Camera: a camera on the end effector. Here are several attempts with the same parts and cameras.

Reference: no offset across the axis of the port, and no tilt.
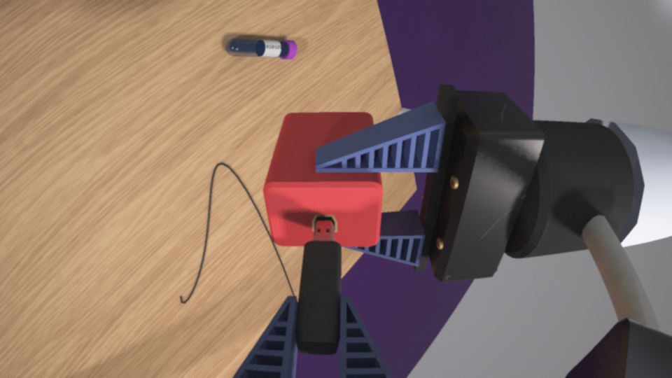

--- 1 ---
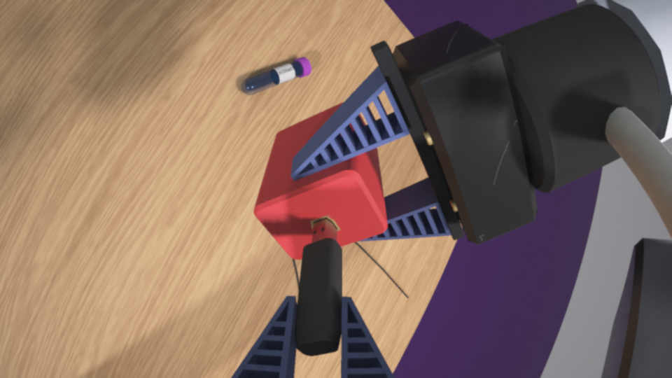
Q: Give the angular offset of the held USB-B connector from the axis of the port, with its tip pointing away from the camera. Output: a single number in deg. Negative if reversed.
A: 0
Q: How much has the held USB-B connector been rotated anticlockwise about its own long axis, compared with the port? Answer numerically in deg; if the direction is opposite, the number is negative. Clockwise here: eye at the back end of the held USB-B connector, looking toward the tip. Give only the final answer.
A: 0
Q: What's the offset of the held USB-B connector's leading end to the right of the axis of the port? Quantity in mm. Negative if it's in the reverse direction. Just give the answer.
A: 0
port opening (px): (324, 226)

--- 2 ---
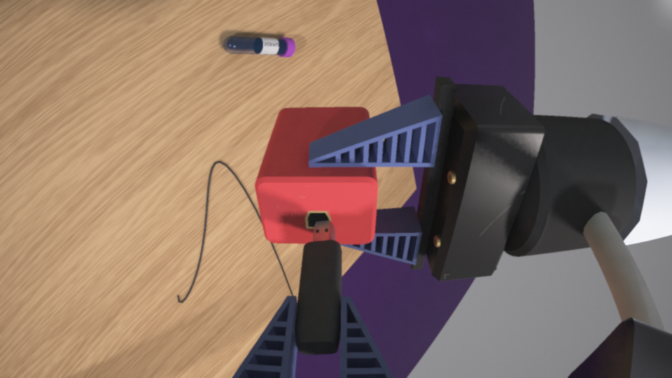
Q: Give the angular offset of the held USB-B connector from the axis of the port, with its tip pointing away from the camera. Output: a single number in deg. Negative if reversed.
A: 0
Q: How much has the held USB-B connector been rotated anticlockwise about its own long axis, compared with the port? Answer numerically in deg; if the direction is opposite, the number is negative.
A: +8
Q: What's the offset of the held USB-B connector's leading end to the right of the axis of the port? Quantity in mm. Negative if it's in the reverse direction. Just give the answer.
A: +3
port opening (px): (318, 219)
